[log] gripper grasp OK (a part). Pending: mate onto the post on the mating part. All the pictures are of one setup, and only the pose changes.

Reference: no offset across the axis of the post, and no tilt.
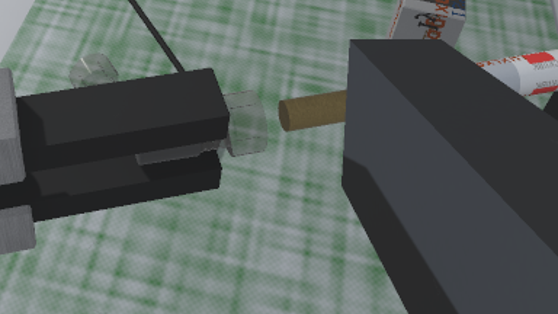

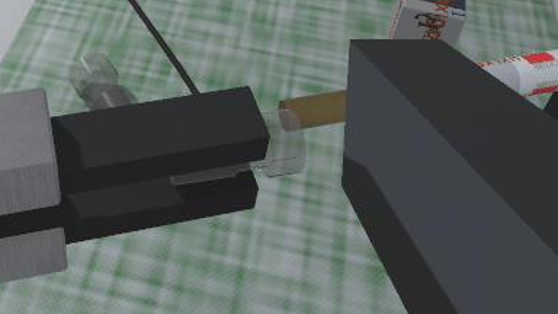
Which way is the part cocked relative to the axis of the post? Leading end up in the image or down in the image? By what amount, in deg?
Down, 1°

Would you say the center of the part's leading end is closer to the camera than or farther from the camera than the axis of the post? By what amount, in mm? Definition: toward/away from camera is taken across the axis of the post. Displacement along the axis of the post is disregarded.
Closer, 7 mm

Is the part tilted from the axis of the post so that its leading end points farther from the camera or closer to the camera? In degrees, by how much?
Farther, 1°
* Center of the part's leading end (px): [293, 140]
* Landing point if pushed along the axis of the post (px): [294, 140]

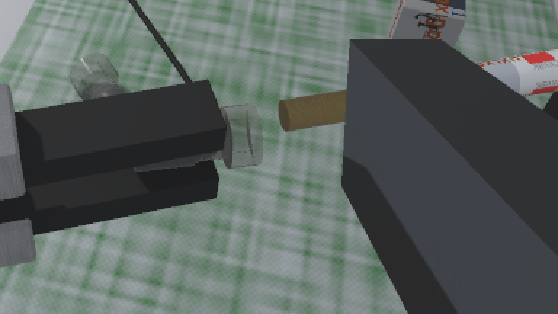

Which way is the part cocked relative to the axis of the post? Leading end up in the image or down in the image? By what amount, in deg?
Down, 3°

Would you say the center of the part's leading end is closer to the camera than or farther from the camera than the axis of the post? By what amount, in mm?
Farther, 4 mm

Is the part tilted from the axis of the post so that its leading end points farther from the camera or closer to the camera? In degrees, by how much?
Closer, 2°
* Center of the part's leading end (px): [254, 133]
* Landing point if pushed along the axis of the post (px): [282, 129]

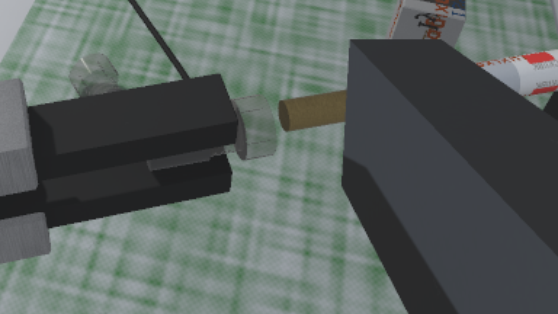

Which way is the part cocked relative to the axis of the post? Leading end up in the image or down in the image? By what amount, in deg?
Up, 1°

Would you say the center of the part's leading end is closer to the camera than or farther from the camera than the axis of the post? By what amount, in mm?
Farther, 2 mm

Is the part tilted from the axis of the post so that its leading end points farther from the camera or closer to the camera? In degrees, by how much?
Closer, 2°
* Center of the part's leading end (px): [266, 124]
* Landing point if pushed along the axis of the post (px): [282, 121]

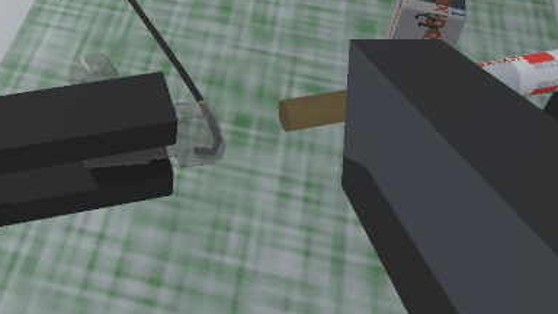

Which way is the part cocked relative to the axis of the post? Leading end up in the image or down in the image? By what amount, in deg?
Down, 4°

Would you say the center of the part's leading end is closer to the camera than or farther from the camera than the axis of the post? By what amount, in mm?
Farther, 1 mm

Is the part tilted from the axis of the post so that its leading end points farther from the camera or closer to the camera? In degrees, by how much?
Farther, 6°
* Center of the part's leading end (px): [209, 132]
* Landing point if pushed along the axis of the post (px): [283, 119]

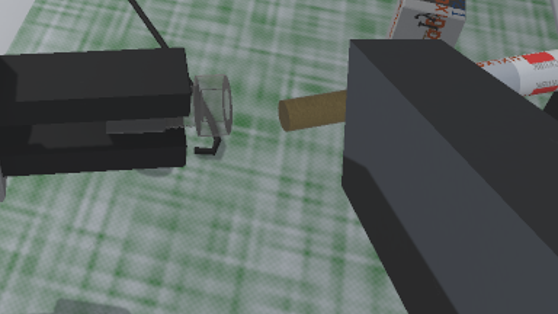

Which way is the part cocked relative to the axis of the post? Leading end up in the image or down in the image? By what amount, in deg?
Down, 6°

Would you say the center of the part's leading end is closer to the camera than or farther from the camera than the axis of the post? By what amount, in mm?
Farther, 6 mm

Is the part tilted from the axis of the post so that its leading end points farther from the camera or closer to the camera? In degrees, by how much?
Closer, 5°
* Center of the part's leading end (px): [227, 104]
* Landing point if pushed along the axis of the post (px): [274, 96]
